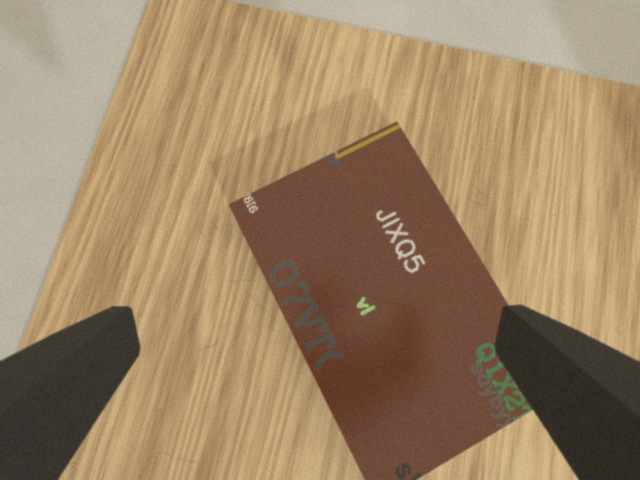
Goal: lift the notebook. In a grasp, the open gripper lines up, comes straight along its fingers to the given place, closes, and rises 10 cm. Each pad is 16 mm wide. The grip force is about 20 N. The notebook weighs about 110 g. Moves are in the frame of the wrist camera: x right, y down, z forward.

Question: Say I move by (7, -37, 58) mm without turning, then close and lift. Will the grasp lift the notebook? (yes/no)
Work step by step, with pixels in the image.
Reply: Open fingertips: (222, 213) and (448, 212)
Their height above the table: 11 mm
Way in: a finger hits the notebook at (449, 229).
Answer: no

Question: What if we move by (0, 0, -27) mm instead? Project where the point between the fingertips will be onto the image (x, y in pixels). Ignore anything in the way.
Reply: (317, 362)

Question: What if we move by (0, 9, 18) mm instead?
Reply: (318, 341)

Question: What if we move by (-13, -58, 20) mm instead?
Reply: (280, 142)

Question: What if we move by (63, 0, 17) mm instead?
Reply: (507, 314)

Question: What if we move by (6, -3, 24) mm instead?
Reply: (336, 302)

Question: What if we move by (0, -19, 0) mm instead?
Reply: (318, 260)

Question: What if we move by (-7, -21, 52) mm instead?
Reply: (303, 248)
